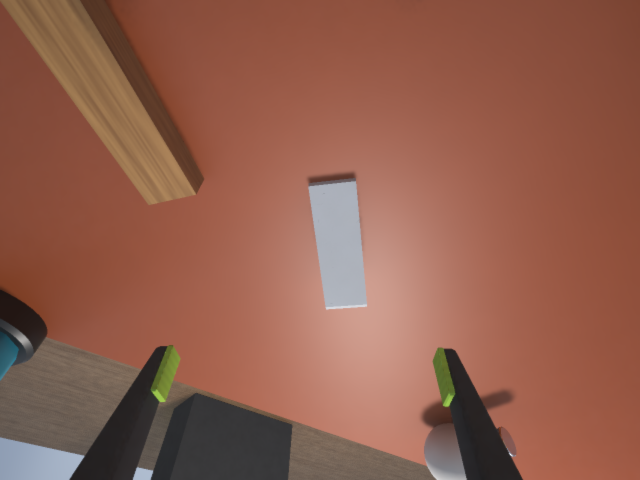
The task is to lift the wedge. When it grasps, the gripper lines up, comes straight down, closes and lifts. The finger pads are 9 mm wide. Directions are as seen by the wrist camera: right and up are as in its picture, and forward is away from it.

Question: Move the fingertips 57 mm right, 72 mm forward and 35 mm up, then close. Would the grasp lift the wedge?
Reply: No.

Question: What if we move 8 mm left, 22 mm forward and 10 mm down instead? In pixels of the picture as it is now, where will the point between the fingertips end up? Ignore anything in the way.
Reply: (287, 360)

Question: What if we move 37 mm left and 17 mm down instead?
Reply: (201, 399)
